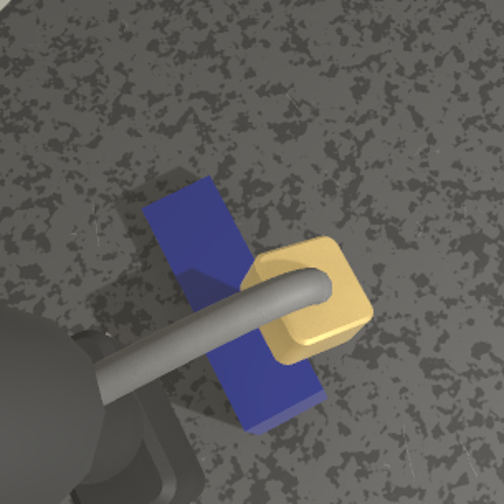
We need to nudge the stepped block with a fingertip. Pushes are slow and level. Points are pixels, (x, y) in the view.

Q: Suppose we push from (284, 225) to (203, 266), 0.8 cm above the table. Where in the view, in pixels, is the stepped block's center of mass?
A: (247, 330)

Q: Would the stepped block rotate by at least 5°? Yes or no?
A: Yes
